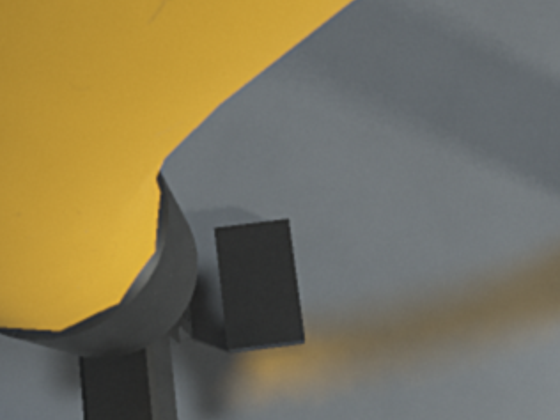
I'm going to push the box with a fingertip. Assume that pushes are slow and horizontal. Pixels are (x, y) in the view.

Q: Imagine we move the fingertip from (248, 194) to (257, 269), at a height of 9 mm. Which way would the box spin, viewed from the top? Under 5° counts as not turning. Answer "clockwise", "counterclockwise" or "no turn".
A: no turn
